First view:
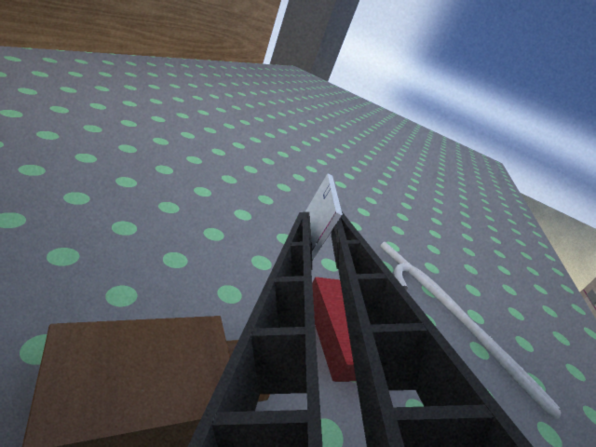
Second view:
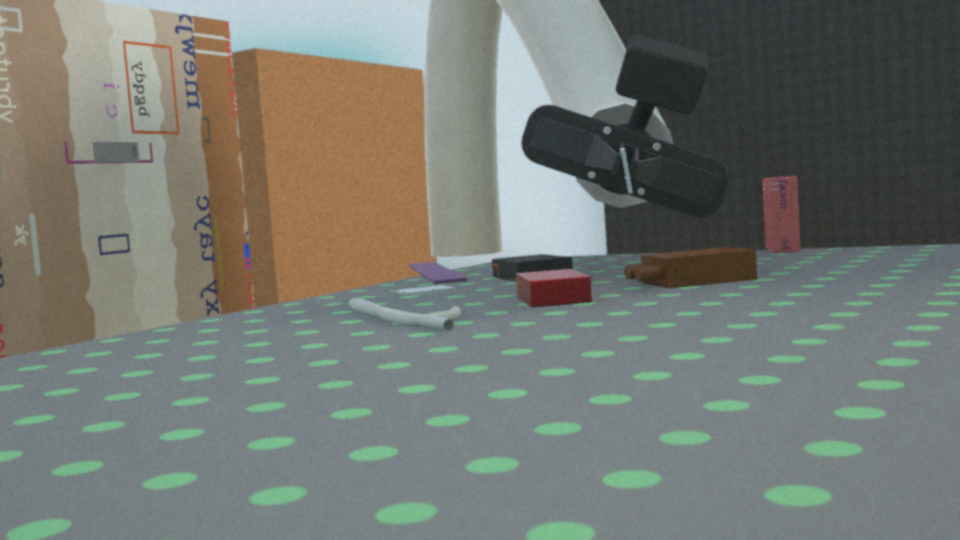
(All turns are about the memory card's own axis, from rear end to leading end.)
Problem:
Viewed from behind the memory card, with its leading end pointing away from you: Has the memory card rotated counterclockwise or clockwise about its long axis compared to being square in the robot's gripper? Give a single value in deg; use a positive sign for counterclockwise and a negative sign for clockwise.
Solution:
-29
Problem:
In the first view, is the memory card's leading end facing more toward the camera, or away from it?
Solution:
Away
